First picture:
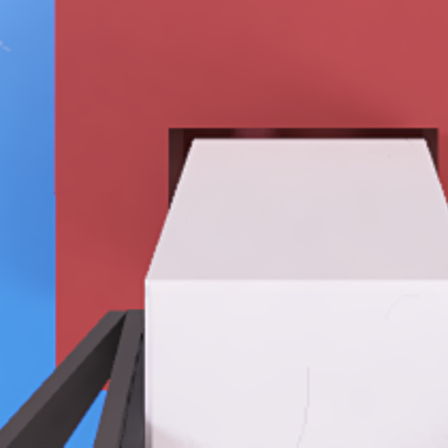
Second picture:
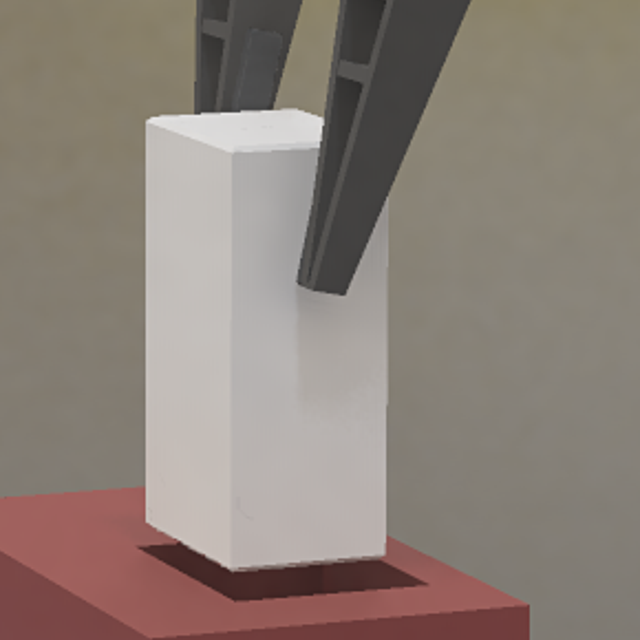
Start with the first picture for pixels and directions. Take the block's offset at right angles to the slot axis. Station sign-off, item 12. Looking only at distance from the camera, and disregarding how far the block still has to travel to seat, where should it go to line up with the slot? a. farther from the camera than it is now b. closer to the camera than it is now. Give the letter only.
a

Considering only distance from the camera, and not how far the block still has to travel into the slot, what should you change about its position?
Move it farther from the camera

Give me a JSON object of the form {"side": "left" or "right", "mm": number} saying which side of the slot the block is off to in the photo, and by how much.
{"side": "right", "mm": 0.7}
